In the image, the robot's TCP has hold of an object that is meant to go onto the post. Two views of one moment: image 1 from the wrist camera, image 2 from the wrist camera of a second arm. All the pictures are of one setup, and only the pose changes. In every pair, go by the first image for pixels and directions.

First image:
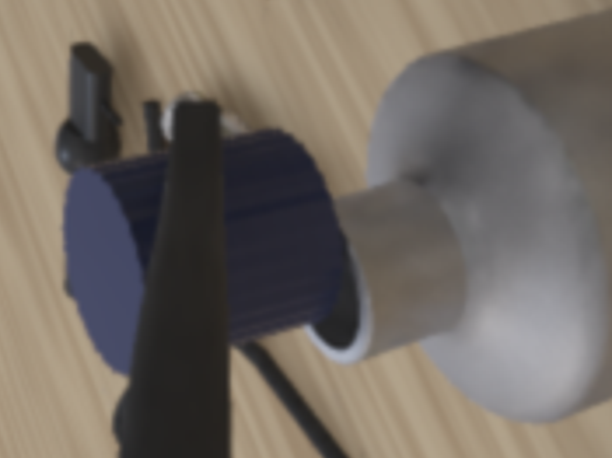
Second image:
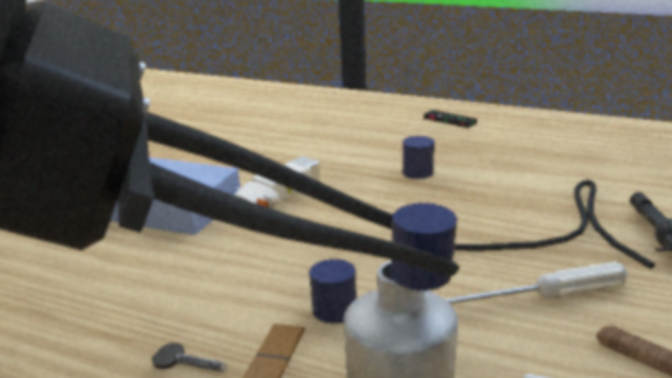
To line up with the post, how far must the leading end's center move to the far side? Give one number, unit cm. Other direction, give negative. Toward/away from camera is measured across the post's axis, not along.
-0.2

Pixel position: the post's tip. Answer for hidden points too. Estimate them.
(323, 286)

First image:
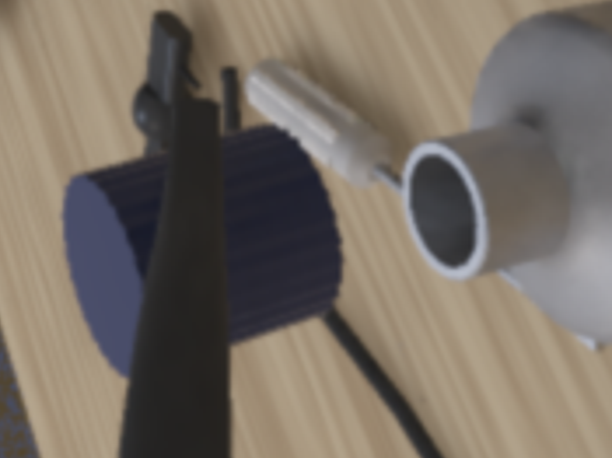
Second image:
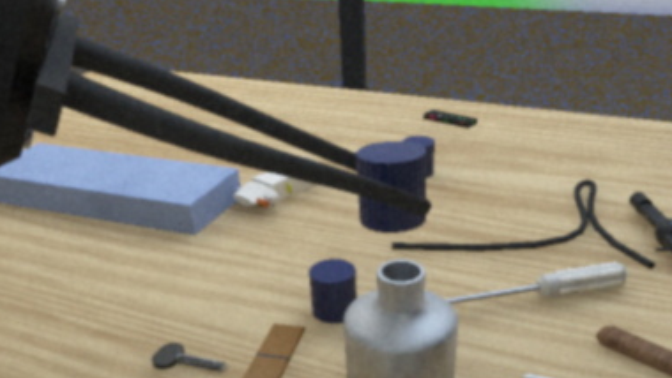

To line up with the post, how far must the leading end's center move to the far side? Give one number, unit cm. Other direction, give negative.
1.0

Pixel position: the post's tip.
(442, 210)

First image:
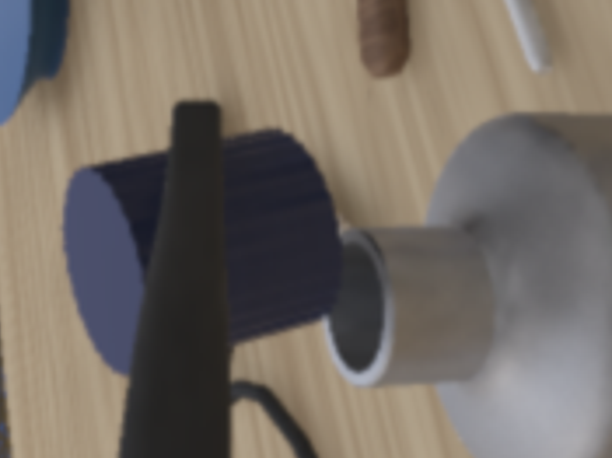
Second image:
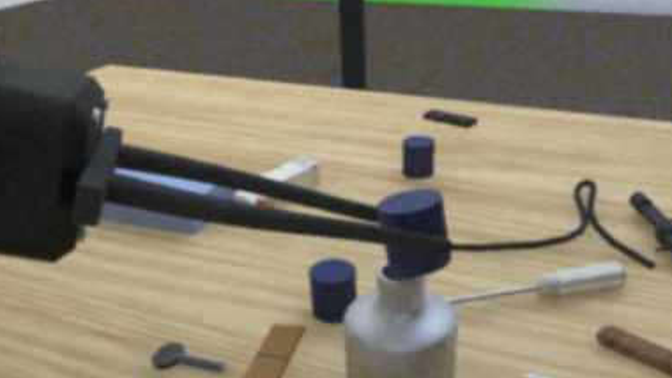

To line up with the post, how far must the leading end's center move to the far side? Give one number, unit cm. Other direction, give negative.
0.0

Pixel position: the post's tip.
(354, 307)
